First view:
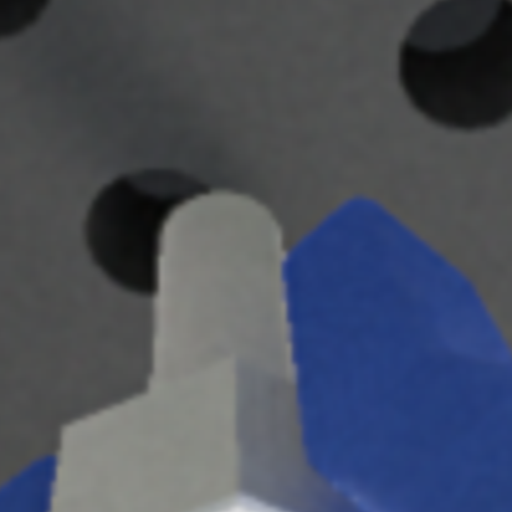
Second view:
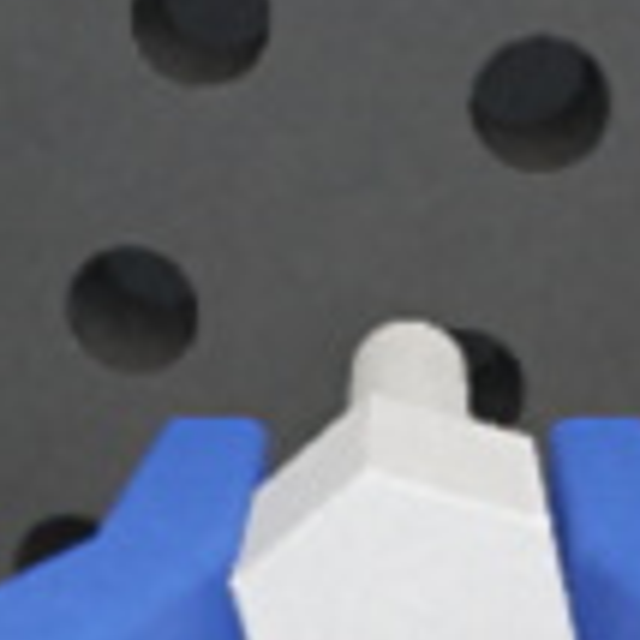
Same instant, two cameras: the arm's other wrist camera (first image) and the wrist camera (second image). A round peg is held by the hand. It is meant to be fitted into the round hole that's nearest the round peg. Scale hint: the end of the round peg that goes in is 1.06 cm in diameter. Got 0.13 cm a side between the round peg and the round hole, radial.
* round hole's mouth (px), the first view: (156, 234)
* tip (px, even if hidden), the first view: (221, 241)
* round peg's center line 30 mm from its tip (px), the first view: (225, 429)
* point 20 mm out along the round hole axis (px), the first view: (139, 340)
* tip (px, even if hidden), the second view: (408, 373)
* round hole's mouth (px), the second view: (458, 393)
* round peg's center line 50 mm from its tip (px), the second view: (408, 611)
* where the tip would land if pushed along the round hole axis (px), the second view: (407, 360)
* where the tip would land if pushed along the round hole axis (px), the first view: (222, 224)
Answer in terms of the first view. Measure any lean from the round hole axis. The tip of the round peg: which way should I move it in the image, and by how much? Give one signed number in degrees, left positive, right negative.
-2°
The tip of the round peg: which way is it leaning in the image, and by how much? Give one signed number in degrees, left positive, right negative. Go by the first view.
2°
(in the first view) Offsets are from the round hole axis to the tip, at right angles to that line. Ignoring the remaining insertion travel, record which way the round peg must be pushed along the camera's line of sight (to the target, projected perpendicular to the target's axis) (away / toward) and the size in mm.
Away, 1.7 mm
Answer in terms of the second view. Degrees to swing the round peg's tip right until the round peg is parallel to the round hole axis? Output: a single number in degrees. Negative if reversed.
0
